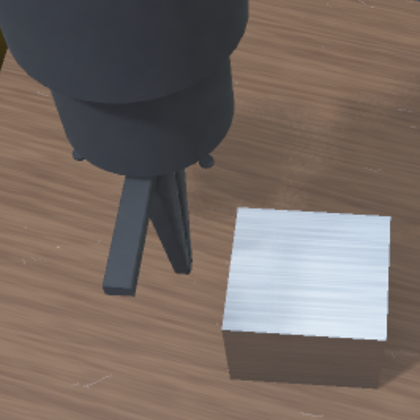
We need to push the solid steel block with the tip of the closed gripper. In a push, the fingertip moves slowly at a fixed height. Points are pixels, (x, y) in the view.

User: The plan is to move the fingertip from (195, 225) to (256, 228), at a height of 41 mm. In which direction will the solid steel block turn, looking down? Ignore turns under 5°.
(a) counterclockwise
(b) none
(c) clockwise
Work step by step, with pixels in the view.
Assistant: In the view, it goes mostly right.
The center of mass is at (308, 299). Projected to the push's height, it's at (309, 280).
The push's line passes above the center of mass.
Pushing right, above the center of mass, turns it clockwise.
Answer: c
